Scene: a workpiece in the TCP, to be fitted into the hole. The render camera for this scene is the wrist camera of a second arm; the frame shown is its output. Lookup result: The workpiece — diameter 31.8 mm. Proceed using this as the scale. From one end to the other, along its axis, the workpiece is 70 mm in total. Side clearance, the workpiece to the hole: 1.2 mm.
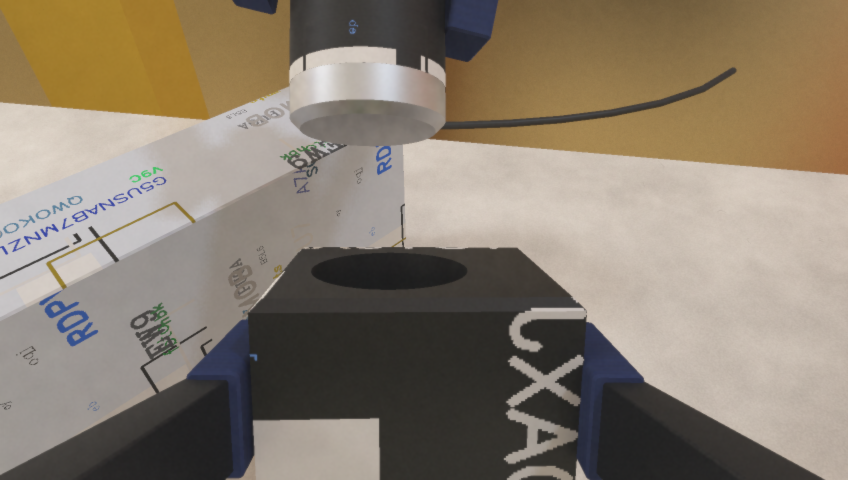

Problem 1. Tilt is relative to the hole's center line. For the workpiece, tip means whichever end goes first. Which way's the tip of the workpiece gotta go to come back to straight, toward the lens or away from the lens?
Away
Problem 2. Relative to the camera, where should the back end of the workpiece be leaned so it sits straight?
Toward the camera
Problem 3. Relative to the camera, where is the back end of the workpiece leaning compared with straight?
Away from the camera
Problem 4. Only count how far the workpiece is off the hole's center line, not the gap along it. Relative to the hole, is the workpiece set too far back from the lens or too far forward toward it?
Too far forward toward the lens, 1.6 mm.
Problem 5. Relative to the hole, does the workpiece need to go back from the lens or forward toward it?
Back from the lens, 1.6 mm.
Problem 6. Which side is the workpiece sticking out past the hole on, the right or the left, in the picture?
left
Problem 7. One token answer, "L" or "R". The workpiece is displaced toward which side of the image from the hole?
L
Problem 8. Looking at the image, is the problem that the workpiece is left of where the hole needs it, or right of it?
It's left of it.
